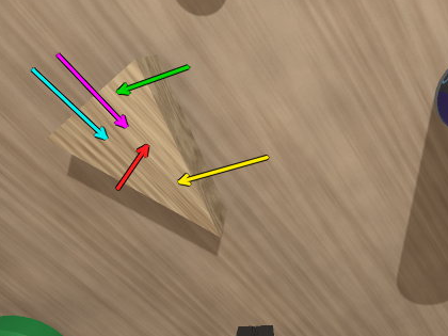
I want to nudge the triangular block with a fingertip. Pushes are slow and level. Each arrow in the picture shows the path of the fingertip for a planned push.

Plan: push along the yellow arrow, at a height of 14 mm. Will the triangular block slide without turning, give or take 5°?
No

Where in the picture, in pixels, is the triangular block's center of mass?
[148, 143]

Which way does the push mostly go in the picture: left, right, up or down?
left

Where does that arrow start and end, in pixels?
From [267, 157] to [179, 181]
